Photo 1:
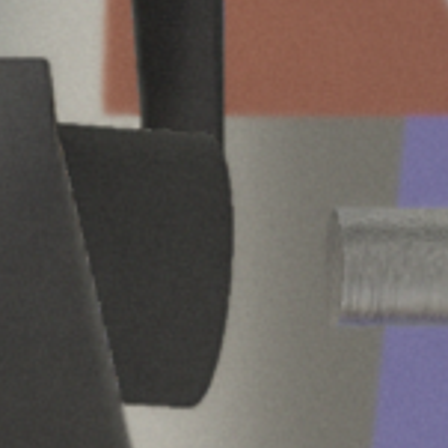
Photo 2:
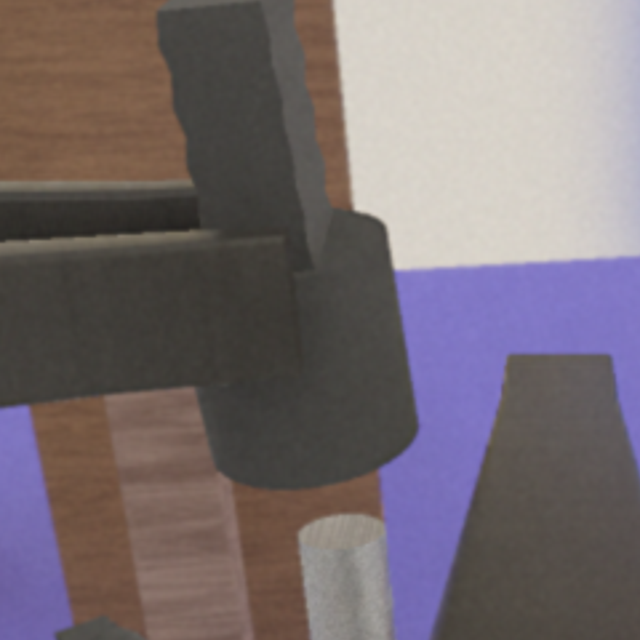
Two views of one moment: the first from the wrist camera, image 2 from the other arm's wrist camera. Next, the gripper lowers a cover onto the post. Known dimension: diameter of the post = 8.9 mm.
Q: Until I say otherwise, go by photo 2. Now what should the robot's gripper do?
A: Swing the cover's tail end 4.4° right and 6.4° away from the camera, pivoting on its leading end. Move the cover 1 mm right. Then guide it straight on.
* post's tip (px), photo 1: (333, 267)
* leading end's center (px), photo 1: (201, 272)
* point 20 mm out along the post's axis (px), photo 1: (67, 267)
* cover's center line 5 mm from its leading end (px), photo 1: (135, 267)
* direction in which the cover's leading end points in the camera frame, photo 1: [0.99, 0.07, 0.12]
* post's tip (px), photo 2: (342, 531)
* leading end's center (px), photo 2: (316, 440)
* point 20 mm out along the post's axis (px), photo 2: (321, 341)
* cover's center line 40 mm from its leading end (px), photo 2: (229, 15)
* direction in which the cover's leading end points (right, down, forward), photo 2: [0.09, 0.85, 0.52]
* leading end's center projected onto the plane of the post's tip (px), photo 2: (327, 534)
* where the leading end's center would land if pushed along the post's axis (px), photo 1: (336, 272)
